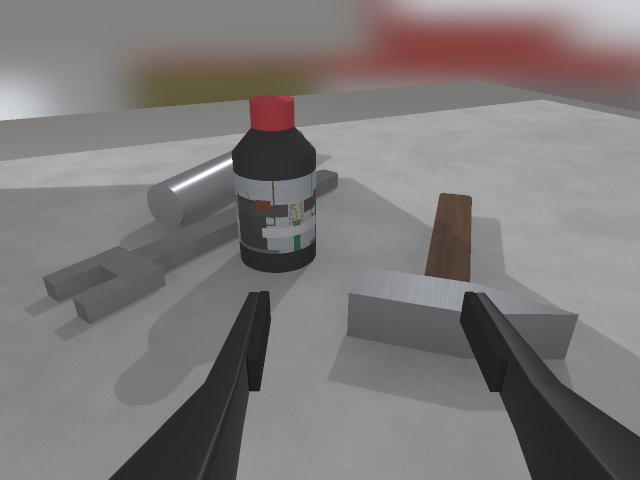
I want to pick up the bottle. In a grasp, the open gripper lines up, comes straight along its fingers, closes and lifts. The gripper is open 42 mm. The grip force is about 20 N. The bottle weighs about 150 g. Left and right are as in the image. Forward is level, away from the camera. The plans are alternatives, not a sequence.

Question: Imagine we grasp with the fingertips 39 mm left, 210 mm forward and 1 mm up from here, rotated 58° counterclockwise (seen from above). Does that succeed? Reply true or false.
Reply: true

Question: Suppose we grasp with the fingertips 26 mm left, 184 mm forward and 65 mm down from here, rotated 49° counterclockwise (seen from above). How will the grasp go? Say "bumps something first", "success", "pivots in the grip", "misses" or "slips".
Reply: bumps something first

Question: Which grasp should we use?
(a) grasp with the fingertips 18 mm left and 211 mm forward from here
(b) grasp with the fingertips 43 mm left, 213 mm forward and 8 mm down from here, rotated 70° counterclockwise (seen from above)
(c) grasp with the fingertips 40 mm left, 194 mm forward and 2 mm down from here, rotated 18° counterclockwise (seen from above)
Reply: (b)

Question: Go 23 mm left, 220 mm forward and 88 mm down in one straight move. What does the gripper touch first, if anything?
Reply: The hammer
